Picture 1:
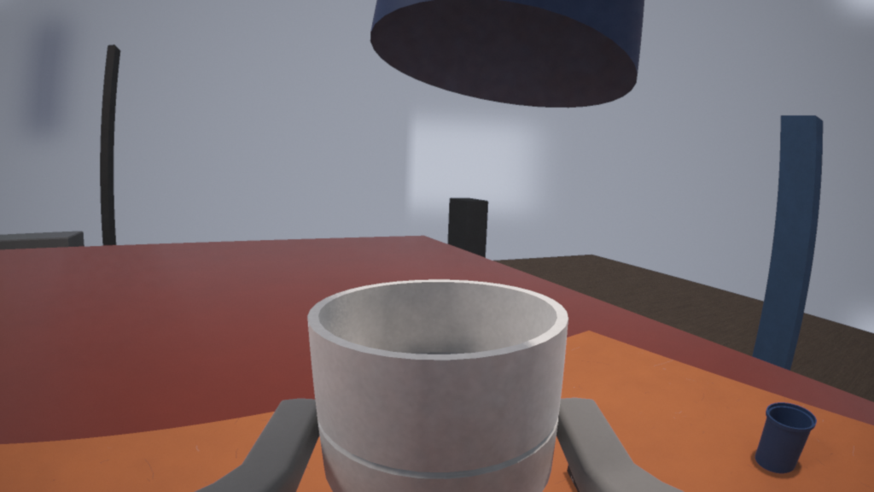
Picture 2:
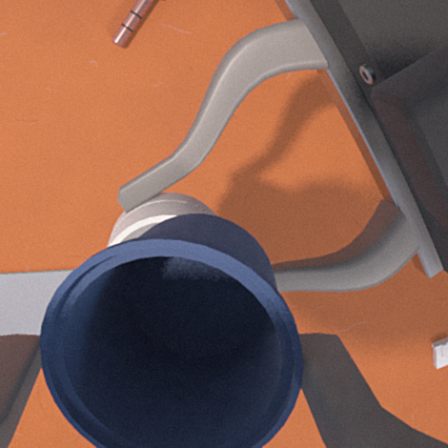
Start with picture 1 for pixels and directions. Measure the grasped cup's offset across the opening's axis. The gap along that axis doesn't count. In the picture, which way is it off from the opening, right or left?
right

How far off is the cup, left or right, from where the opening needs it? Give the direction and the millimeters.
7 mm right

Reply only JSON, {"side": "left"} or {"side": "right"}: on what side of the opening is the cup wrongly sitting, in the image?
{"side": "right"}

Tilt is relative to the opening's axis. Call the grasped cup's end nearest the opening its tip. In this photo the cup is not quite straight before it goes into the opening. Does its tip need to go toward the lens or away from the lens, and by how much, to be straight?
Away from the lens, 7°

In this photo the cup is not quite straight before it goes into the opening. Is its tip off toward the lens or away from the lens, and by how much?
Toward the lens, 7°

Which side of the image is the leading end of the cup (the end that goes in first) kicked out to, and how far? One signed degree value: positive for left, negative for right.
10°

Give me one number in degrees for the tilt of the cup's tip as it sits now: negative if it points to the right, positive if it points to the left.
+10°

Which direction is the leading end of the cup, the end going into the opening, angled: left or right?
left

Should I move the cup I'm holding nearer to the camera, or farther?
I should move it farther.

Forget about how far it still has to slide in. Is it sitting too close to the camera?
Yes
